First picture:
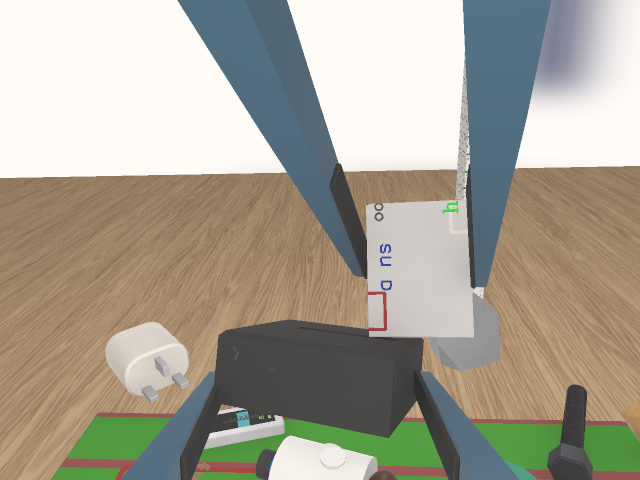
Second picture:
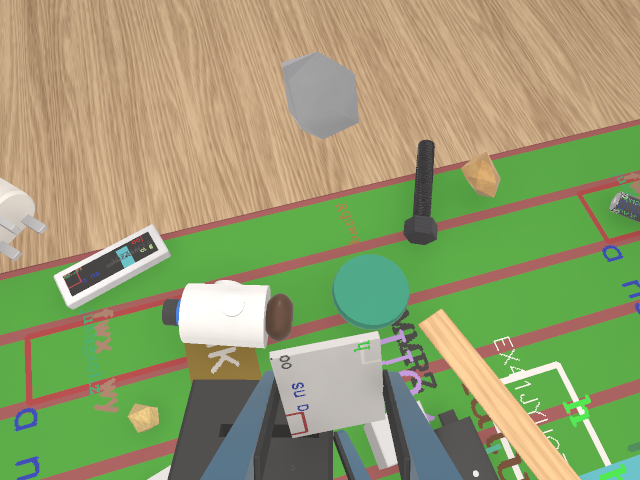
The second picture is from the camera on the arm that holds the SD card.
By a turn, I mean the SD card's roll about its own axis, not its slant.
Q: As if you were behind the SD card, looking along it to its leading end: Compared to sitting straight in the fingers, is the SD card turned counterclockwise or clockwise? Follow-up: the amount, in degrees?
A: Counterclockwise, 9.4 degrees
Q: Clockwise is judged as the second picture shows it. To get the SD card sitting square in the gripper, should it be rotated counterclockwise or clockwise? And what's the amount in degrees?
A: Clockwise, 9.4 degrees
